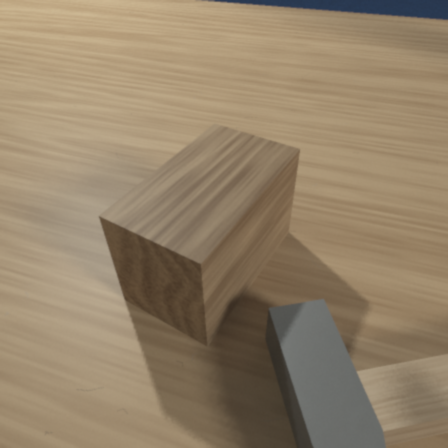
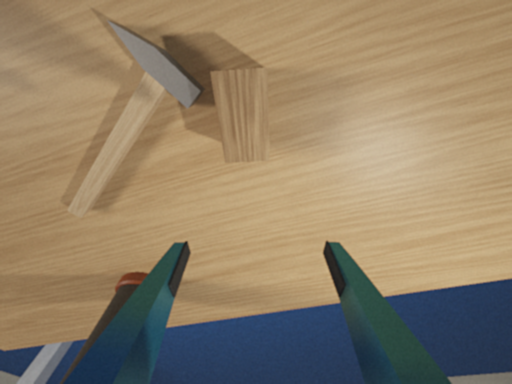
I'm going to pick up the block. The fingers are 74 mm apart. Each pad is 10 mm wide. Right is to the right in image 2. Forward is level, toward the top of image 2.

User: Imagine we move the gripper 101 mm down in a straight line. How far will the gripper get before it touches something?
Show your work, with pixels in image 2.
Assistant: Path of the gripper's tip: (256, 246) to (256, 166)
Height above the table: 145 mm to 44 mm
Nothing is in the way.
Answer: All the way
